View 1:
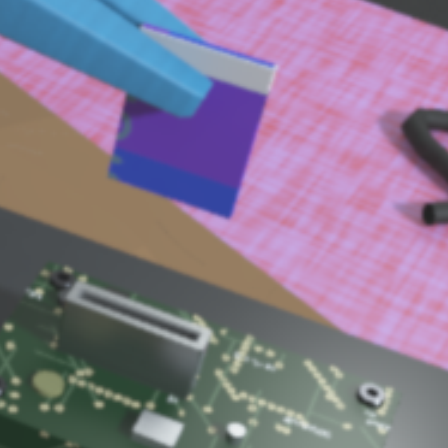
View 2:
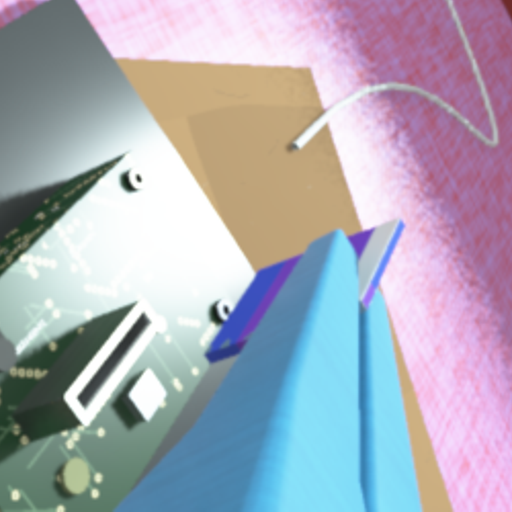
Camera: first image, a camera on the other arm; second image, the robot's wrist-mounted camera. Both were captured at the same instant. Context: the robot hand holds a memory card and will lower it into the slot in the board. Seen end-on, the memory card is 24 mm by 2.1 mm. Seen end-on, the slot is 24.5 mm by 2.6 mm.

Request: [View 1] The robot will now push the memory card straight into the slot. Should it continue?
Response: Yes. It's lined up and straight, so push it straight in.
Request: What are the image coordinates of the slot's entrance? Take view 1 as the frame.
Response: [138, 314]
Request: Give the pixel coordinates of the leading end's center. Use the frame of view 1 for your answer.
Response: [169, 196]
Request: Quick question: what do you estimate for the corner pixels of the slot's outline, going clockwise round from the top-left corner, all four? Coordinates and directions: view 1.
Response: [83, 289], [199, 333], [195, 340], [78, 296]
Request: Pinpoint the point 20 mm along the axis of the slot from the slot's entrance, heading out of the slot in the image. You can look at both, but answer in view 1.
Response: [159, 234]
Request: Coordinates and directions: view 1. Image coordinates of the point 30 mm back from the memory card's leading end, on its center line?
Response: [205, 55]
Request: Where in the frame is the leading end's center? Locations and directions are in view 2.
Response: [234, 314]
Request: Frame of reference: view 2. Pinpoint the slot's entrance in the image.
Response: [116, 357]
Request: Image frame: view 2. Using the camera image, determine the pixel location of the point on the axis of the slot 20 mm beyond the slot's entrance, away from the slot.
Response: [197, 328]
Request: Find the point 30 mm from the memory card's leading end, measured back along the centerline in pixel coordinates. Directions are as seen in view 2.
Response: [375, 264]
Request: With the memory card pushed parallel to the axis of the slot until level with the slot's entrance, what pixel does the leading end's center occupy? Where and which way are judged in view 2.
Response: [115, 357]
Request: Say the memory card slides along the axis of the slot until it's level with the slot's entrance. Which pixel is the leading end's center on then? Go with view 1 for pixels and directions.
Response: [138, 313]
